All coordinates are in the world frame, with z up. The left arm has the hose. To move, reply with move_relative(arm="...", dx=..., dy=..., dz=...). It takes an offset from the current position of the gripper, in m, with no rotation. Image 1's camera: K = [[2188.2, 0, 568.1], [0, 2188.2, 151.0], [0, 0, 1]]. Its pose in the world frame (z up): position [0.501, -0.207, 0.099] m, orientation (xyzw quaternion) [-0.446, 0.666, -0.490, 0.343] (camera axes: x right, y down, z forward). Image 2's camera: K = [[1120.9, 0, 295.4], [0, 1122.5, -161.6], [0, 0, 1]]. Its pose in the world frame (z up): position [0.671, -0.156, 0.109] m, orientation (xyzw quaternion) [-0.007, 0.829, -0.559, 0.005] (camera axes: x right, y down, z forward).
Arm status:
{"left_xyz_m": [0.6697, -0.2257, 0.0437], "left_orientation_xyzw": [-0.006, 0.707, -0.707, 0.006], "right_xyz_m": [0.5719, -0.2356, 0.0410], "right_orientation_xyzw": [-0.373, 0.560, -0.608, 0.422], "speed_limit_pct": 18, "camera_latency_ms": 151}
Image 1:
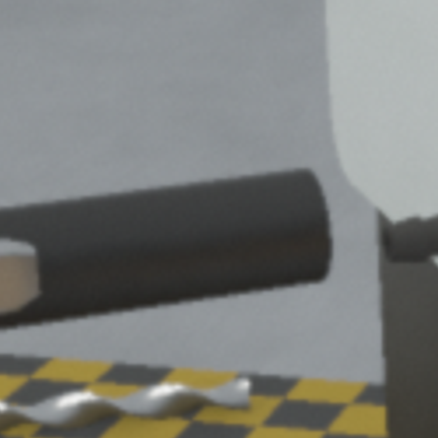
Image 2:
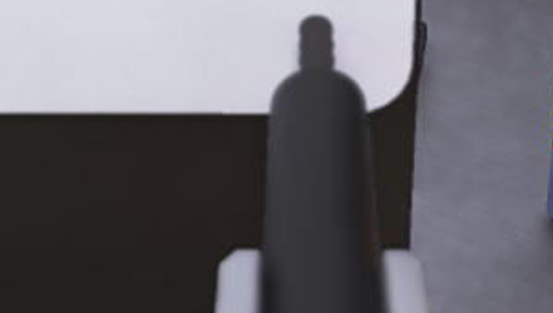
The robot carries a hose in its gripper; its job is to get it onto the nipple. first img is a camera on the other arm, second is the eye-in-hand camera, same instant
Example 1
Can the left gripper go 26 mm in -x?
move_relative(arm="left", dx=-0.0260, dy=0.0000, dz=0.0000)
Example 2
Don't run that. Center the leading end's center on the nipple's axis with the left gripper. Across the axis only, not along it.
move_relative(arm="left", dx=0.0000, dy=0.0000, dz=-0.0026)
